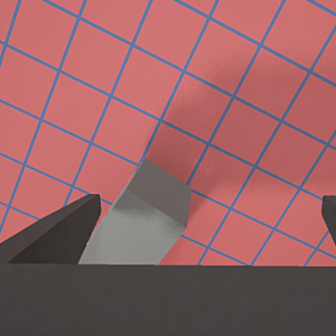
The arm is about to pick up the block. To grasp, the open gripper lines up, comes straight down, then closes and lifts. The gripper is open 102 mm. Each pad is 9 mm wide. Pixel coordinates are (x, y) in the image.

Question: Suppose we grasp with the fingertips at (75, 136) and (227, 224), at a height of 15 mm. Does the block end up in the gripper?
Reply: Yes.
